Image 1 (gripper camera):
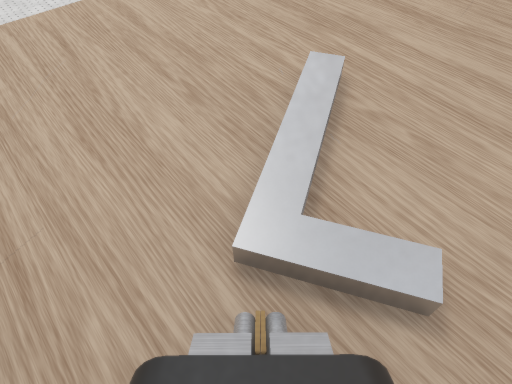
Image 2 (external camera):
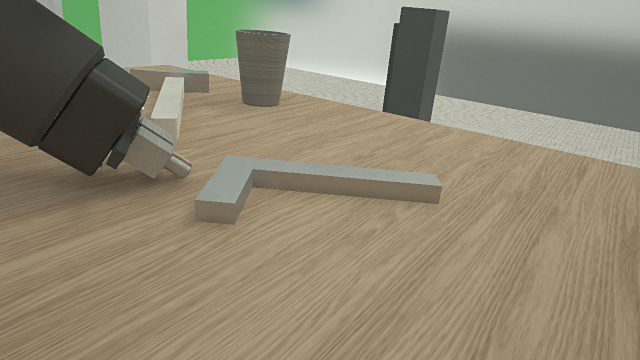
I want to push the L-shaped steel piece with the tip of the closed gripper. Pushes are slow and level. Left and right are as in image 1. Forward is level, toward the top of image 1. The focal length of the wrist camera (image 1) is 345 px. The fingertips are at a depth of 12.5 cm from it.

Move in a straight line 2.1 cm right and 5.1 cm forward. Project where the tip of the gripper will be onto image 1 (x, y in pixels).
(305, 206)

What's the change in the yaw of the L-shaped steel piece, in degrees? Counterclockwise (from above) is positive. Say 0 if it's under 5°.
0
